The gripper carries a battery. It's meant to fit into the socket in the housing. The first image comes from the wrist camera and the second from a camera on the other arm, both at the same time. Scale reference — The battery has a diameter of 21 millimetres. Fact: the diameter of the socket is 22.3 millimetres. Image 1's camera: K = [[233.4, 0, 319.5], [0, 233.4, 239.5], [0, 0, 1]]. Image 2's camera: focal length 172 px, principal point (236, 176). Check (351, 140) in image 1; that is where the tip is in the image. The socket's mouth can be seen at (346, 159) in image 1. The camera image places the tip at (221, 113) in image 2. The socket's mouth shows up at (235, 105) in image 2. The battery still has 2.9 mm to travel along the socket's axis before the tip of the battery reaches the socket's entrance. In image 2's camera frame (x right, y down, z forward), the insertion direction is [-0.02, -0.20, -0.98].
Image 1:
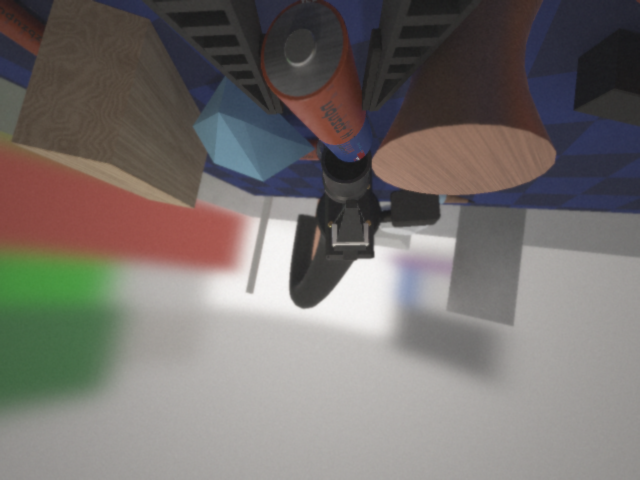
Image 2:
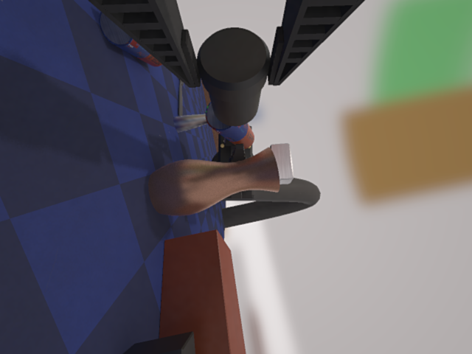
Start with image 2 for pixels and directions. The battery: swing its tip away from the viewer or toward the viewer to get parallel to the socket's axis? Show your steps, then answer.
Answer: Tip at (221, 113)
50 mm back along its center line: (239, 133)
If it were straight, that would be at (227, 144)
The difference has a component of 9.0 px away from the viewer
At about 1.07 px/mm, that's 9.0 / 1.07 = 8.4 mm
Its rear end leans asin(8.4 / 50) = 10° that way, so its tip points toward the viewer
Answer: away
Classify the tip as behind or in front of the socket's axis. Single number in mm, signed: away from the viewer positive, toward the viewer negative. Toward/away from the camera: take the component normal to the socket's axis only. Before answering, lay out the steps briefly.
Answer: Image 2: tip at (221, 113), socket at (235, 105)
Image 1: tip at (351, 140), socket at (346, 159)
Let g be the gap along the axis, d the offset away from image 2's camera, and s the offset to the right in image 2
s ≈ -8.7 mm
In image 2 it looks 3.8 mm out along the axis: 0.56 g - 0.83 d - 0.06 s = 3.8
In image 1 it looks 2.6 mm across the axis (right is positive): -1.0 d - 0.07 s = 2.6
Solving: g = 2.9 mm, d = -2.0 mm
Answer: -2.0
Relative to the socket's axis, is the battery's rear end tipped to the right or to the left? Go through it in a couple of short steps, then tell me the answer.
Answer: Tip at (221, 113)
50 mm back along its center line: (239, 133)
If it were straight, that would be at (227, 144)
The difference has a component of 13.4 px to the right
At about 1.14 px/mm, that's 13.4 / 1.14 = 11.8 mm
Its rear end leans asin(11.8 / 50) = 14° that way, so its tip points to the left
Answer: right
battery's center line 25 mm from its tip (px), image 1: (341, 123)
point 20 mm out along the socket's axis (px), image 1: (346, 138)
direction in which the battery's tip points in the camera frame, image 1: [0.29, -0.12, 0.95]
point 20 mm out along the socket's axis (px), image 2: (236, 122)
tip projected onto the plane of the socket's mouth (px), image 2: (220, 110)
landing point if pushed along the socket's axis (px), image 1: (351, 143)
